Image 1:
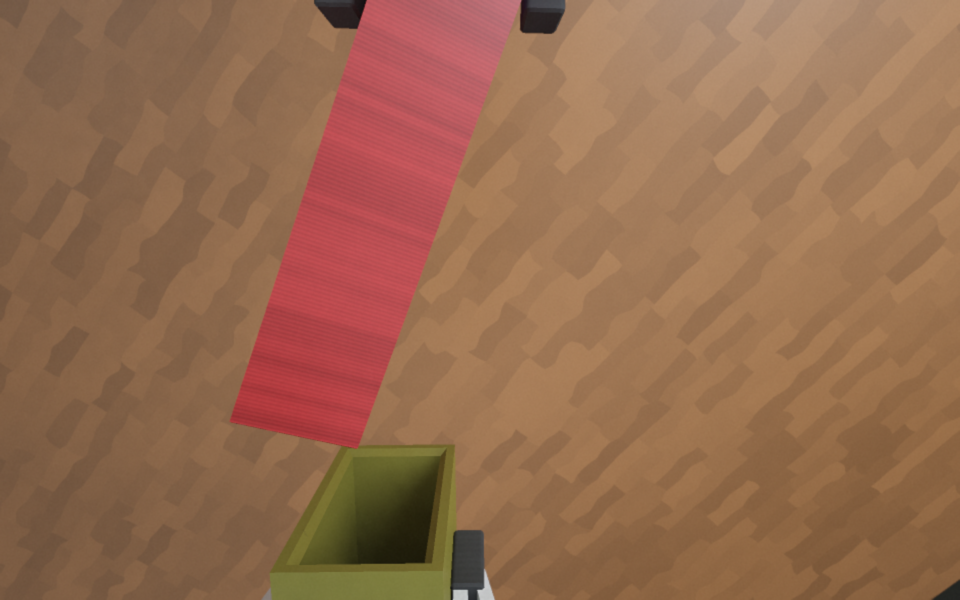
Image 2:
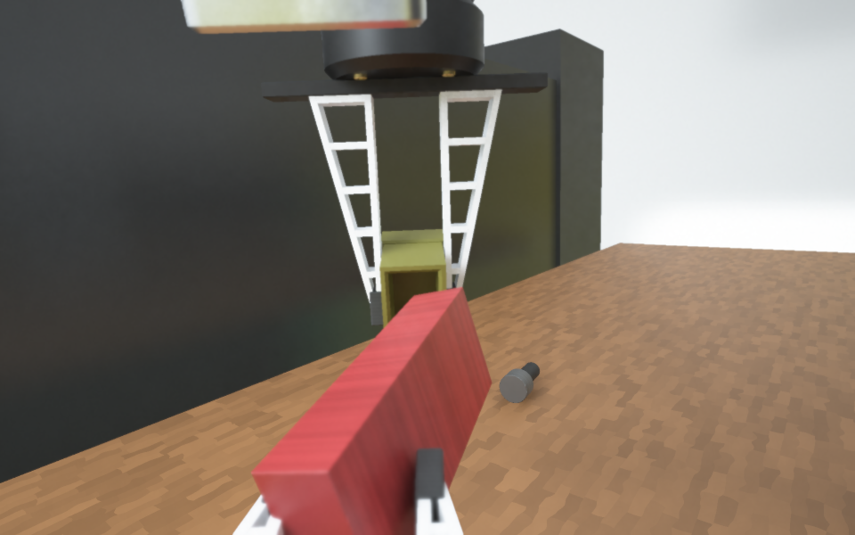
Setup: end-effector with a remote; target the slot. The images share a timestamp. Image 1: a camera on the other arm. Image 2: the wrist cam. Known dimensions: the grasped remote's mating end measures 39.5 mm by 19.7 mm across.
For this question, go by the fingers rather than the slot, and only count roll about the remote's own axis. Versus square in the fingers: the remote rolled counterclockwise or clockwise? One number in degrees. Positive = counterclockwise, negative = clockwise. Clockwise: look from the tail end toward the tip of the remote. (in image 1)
16.4
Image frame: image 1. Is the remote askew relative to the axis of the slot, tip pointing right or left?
Left
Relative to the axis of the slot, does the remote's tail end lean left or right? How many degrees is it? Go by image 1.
Right, 20.8°
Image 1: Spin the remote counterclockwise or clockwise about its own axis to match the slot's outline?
Clockwise
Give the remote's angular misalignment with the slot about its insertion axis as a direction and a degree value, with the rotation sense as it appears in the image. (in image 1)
anticlockwise 16.3 deg
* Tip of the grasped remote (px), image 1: (299, 387)
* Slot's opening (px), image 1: (381, 495)
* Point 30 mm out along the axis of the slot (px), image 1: (375, 347)
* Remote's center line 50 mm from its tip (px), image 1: (388, 130)
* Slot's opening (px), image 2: (415, 318)
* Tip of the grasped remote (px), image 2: (453, 339)
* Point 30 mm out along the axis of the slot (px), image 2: (415, 354)
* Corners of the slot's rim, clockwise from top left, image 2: (387, 274), (438, 272), (440, 359), (393, 362)
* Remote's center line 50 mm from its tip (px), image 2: (403, 420)
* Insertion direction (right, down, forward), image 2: [-0.03, -0.33, 0.94]
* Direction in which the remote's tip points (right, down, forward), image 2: [0.33, -0.34, 0.88]
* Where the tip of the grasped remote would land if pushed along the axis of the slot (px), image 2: (449, 313)
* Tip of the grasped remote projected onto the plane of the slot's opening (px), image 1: (307, 500)
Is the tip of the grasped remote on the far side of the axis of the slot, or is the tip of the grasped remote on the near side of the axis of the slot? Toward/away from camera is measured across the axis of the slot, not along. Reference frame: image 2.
Near side
